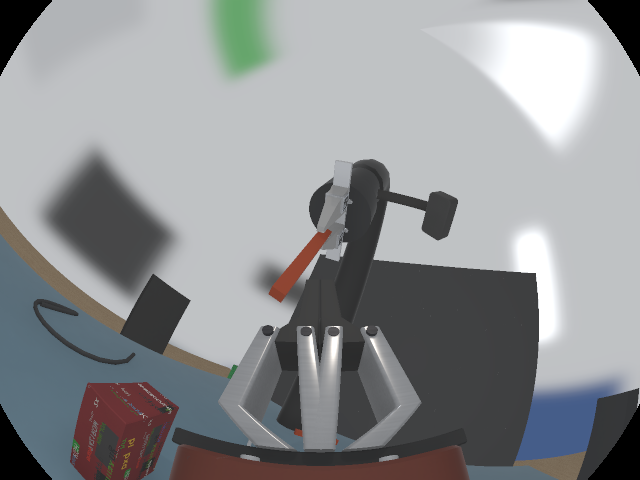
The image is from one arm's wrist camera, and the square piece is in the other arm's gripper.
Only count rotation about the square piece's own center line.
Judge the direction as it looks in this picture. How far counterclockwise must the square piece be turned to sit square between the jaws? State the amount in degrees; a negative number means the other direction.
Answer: 22
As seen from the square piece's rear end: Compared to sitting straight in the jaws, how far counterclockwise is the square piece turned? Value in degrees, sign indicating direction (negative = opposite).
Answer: 22
